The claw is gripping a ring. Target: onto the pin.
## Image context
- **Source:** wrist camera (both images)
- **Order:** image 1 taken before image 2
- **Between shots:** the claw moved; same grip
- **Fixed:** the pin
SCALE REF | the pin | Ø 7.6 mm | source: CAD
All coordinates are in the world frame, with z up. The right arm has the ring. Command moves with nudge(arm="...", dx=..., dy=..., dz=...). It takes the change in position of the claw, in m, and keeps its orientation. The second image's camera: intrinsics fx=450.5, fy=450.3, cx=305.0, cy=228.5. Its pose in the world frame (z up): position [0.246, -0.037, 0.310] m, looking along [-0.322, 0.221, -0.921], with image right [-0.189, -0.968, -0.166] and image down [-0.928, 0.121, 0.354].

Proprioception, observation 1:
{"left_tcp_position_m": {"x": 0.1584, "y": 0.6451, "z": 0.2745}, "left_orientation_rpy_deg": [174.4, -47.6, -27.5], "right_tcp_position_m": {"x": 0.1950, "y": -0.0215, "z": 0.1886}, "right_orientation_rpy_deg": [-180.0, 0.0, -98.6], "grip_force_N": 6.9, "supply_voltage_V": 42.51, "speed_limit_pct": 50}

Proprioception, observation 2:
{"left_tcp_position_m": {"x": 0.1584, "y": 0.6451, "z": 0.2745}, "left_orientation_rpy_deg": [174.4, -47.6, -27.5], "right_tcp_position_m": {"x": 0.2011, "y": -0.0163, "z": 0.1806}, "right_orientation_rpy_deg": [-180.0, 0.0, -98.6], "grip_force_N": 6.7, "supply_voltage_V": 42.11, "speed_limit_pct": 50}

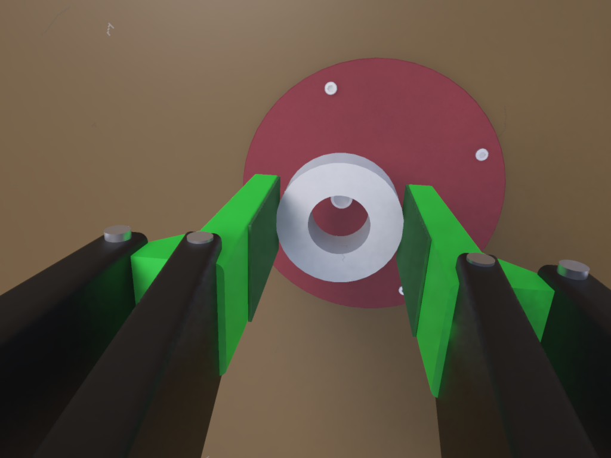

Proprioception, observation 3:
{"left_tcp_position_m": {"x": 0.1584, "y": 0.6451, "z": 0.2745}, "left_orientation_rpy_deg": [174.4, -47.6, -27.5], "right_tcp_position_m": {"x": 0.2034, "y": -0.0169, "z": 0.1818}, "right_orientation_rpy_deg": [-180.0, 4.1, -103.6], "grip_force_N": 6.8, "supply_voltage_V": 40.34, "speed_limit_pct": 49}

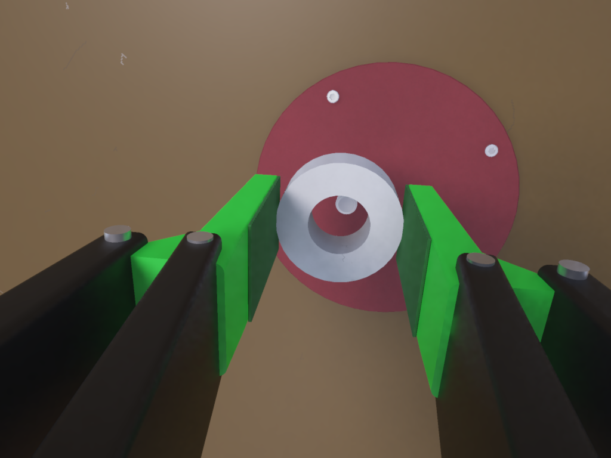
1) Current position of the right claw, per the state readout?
{"x": 0.2034, "y": -0.0169, "z": 0.1818}
